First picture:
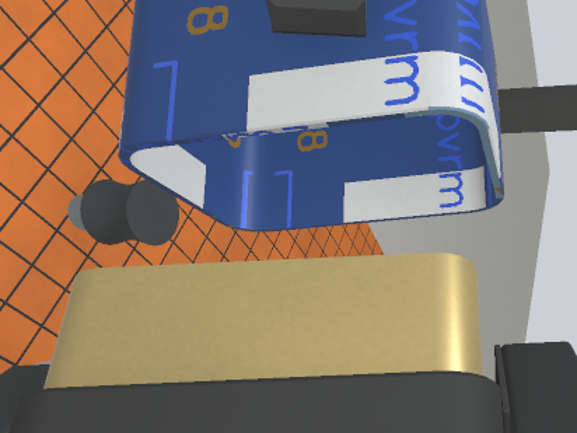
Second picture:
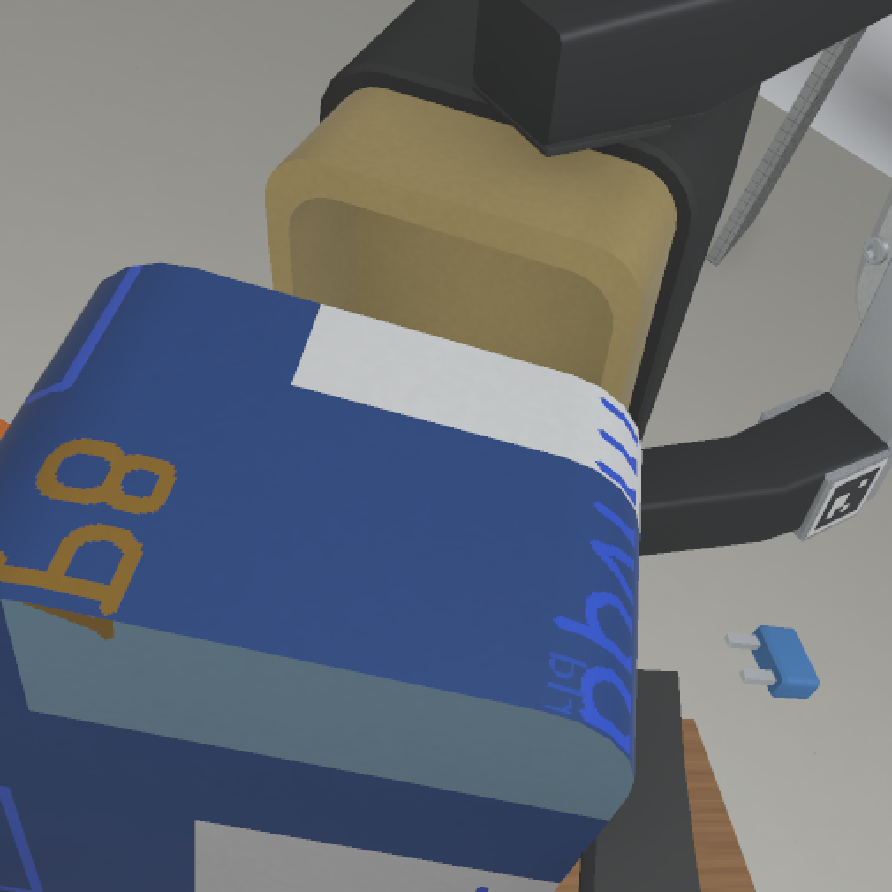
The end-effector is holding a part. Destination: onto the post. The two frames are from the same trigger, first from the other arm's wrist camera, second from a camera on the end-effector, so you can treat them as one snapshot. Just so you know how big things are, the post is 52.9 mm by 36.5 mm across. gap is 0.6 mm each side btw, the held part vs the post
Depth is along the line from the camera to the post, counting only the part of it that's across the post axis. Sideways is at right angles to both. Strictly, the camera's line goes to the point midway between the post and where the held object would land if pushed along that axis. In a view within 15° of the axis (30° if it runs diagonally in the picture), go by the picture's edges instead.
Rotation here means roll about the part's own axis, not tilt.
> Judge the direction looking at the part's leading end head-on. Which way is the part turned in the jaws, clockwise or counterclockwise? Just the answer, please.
Counterclockwise
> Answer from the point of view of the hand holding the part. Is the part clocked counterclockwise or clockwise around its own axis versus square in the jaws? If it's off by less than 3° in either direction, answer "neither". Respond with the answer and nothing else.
Clockwise
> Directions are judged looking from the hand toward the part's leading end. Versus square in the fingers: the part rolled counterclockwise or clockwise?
Clockwise
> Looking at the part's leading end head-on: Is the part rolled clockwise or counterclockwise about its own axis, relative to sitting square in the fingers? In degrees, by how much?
Counterclockwise, 16.5°
